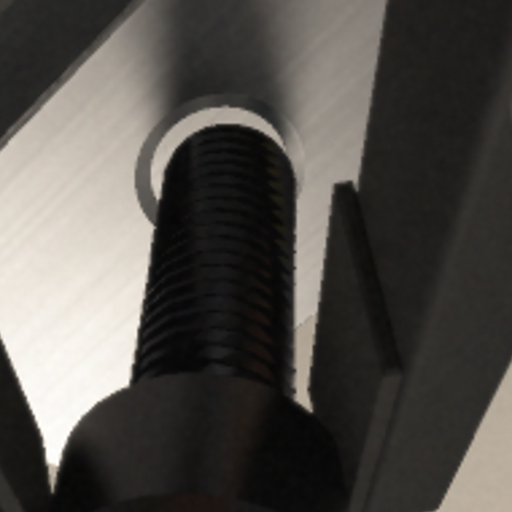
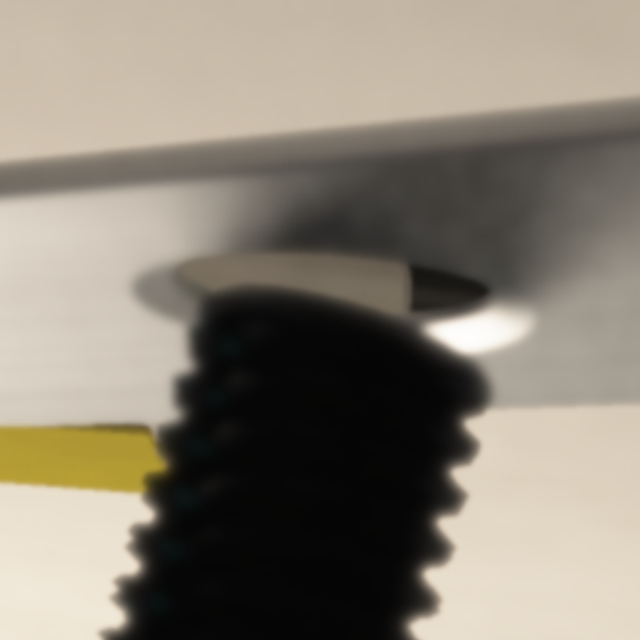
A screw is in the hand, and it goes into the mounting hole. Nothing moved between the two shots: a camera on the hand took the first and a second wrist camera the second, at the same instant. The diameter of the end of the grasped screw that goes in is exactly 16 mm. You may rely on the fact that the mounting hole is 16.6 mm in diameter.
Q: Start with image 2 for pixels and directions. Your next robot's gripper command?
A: Swing the screw's back end 12° right, pivoting on its tip. Shift the screw 0.8 mm left. Then push it straight in.
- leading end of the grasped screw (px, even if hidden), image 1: (230, 182)
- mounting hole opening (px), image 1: (220, 175)
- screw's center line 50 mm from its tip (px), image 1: (205, 467)
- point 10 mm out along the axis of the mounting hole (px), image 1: (234, 218)
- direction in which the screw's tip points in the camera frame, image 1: [0.04, -0.67, 0.74]
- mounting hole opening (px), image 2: (331, 306)
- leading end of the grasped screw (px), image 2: (345, 340)
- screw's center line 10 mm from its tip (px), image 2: (292, 533)
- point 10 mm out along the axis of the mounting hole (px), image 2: (319, 506)
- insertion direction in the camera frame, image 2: [0.09, -0.90, 0.42]
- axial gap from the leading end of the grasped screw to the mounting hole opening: 1.6 mm
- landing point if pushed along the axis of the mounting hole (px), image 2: (347, 308)
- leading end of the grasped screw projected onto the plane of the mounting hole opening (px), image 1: (227, 175)
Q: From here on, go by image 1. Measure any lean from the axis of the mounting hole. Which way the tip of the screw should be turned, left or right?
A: It should be turned to the left.
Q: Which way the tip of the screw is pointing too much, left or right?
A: It points too much to the right.
